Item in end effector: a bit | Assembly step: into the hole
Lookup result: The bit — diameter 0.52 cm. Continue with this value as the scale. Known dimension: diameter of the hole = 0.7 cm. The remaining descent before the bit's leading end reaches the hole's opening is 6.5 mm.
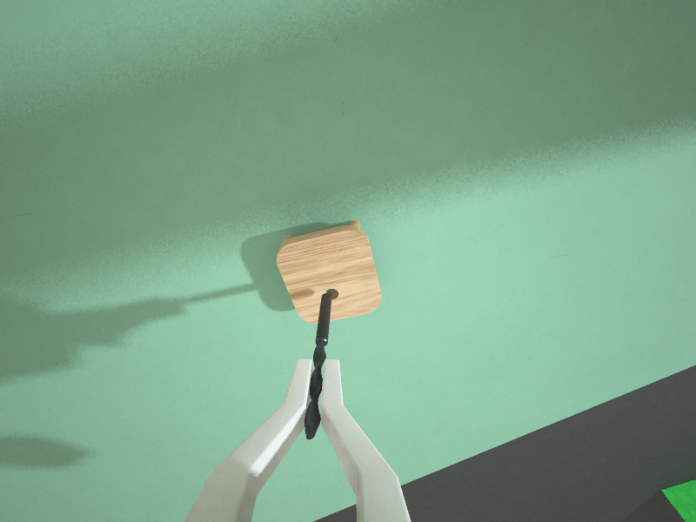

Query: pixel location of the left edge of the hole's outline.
(325, 293)
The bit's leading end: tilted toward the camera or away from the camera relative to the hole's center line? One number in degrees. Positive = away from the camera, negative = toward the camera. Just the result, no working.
-1
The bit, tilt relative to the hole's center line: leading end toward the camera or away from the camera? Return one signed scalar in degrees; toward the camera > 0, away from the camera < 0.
1
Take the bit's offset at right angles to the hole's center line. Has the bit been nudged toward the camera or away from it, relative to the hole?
Toward it
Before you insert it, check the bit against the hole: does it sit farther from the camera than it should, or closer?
Closer
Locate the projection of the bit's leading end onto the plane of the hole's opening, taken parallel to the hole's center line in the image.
(327, 289)
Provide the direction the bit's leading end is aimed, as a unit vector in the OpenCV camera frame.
[0.01, -0.52, 0.85]
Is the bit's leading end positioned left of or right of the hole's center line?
Left
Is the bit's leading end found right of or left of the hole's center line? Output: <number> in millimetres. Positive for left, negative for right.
2.5
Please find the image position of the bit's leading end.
(326, 296)
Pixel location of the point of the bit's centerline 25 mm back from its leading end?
(322, 333)
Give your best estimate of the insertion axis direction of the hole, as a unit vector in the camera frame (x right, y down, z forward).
[-0.02, -0.50, 0.86]
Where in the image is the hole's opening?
(331, 294)
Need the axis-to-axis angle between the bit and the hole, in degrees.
2
